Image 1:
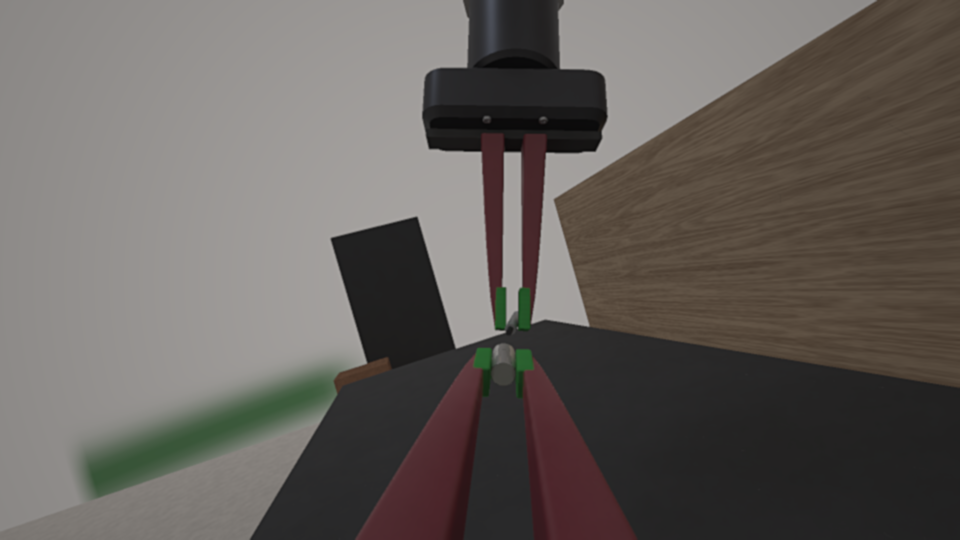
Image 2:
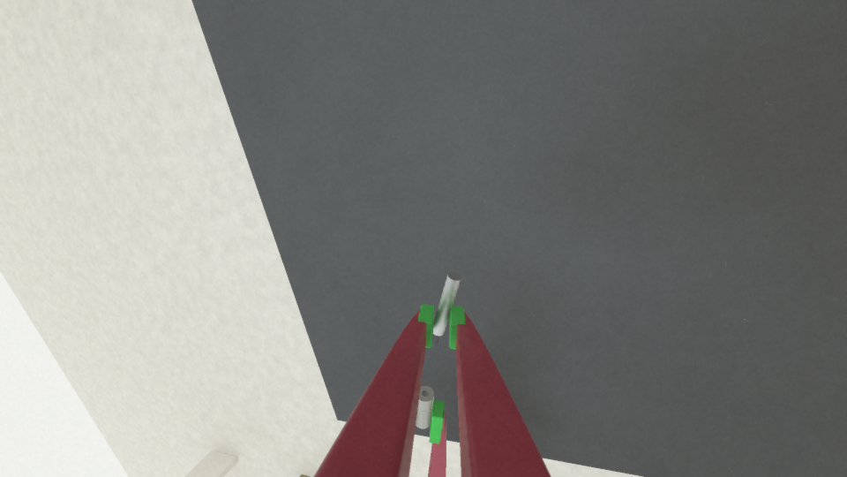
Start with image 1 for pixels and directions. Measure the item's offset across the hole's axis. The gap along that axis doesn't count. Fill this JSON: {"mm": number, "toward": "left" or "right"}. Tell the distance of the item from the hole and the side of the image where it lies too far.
{"mm": 2.3, "toward": "right"}

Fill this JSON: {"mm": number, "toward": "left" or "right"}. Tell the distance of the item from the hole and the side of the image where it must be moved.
{"mm": 2.3, "toward": "left"}

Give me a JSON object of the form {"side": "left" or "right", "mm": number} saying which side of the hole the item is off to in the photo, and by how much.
{"side": "right", "mm": 2.3}

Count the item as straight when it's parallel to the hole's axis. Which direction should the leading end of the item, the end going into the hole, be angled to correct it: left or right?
right

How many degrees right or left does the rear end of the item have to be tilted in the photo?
8° left.
